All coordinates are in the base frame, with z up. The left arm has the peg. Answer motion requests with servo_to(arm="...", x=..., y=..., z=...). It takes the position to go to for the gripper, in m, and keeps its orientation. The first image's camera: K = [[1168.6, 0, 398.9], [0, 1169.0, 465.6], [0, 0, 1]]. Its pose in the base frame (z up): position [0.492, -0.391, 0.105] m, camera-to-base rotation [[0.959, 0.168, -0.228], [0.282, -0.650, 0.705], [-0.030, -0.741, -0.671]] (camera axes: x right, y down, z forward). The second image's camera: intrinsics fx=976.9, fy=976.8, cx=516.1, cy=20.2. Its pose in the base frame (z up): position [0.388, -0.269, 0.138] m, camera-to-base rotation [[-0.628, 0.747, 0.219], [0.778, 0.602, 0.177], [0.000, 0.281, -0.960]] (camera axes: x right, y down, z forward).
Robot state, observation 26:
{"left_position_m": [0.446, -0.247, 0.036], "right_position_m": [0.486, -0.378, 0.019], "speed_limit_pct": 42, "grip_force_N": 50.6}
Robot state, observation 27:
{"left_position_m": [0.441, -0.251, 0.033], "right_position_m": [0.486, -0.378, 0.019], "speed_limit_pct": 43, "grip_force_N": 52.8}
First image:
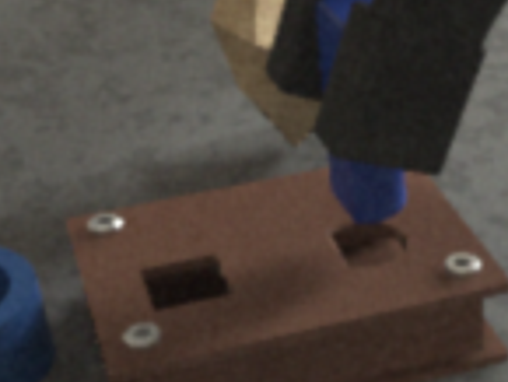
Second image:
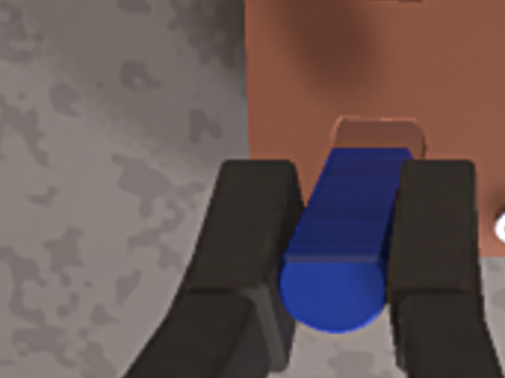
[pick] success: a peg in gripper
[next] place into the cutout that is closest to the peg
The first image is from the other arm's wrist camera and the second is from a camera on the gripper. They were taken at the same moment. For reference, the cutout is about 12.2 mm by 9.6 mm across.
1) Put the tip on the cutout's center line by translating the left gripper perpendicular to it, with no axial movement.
servo_to(arm="left", x=0.440, y=-0.251, z=0.033)
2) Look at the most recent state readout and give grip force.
52.8 N
